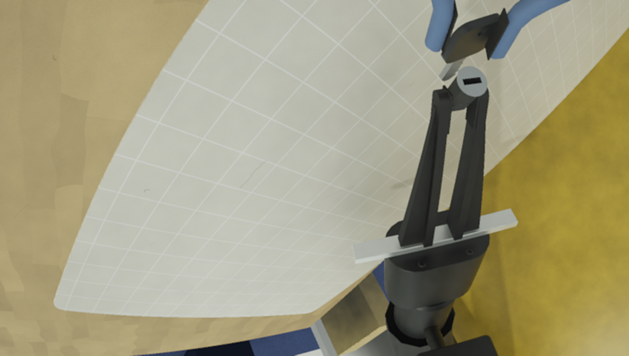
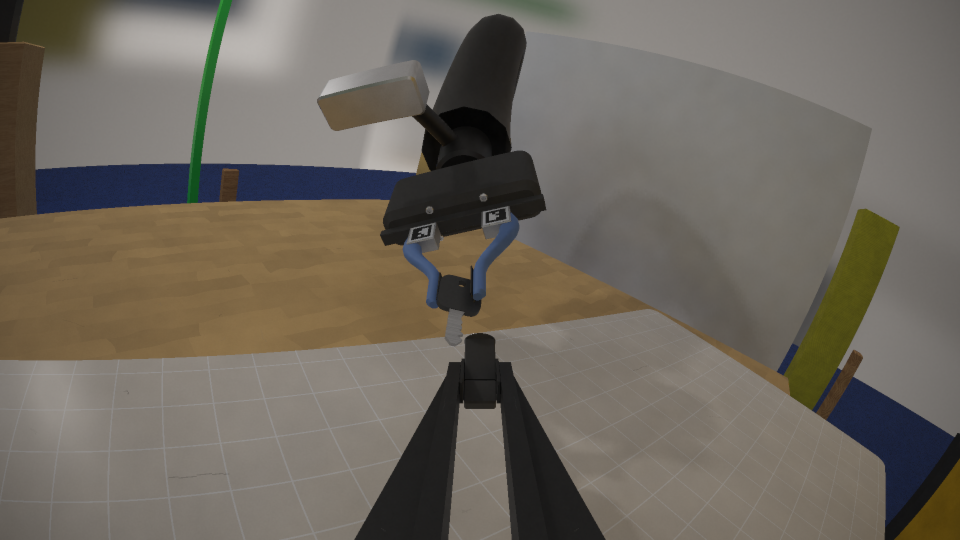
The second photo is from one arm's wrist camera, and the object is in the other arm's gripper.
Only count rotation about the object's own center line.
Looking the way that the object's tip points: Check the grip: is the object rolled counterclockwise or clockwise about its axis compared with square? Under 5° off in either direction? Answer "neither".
Counterclockwise
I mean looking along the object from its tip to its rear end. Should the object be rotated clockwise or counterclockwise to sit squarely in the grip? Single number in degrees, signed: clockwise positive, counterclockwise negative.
-30
